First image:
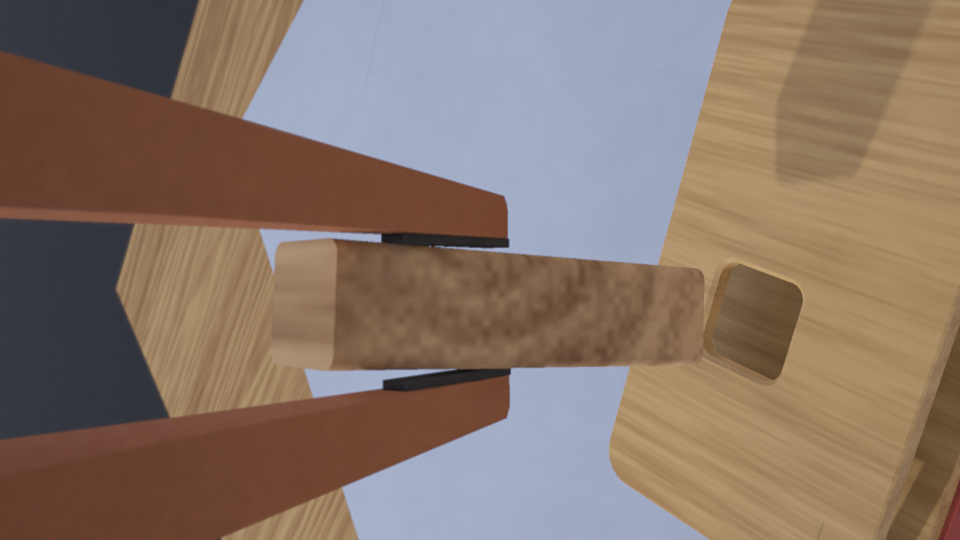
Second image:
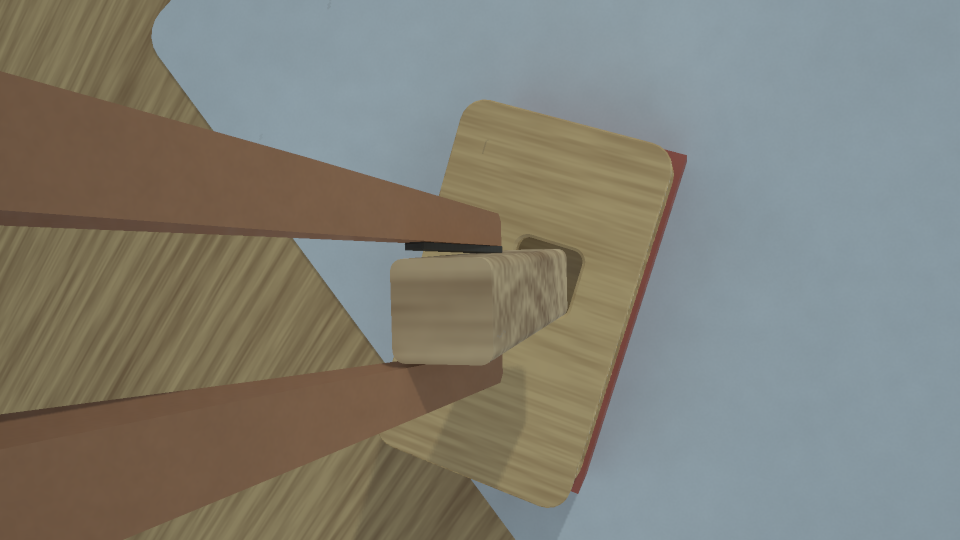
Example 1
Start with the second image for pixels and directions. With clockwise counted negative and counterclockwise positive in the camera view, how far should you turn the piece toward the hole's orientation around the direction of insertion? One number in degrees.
-18°
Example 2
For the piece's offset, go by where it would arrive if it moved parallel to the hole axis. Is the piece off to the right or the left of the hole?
It's off to the right.
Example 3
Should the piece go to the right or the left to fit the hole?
It should go to the left.
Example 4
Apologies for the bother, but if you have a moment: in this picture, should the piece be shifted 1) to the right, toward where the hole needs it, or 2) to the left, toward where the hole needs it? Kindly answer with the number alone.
2
